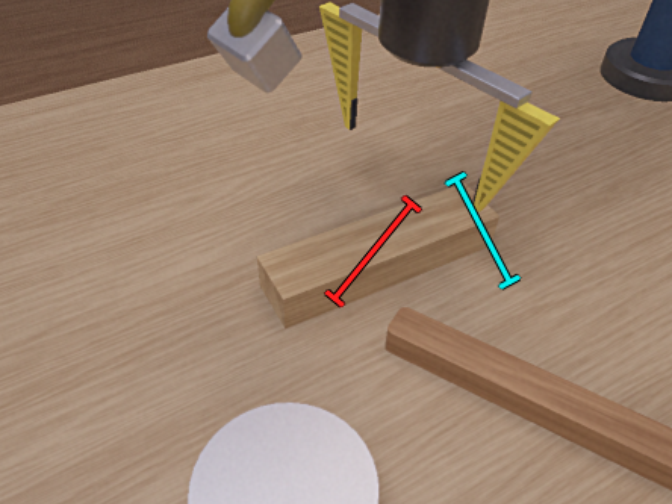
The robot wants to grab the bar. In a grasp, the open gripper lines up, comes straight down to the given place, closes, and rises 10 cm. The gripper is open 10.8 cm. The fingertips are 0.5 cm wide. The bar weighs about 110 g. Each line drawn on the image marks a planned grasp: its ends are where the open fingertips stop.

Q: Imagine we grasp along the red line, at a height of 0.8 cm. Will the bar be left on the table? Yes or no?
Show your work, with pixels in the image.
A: Open fingertips: [334, 298] and [411, 204]
Way in: a finger hits the bar at [331, 276].
Answer: Yes
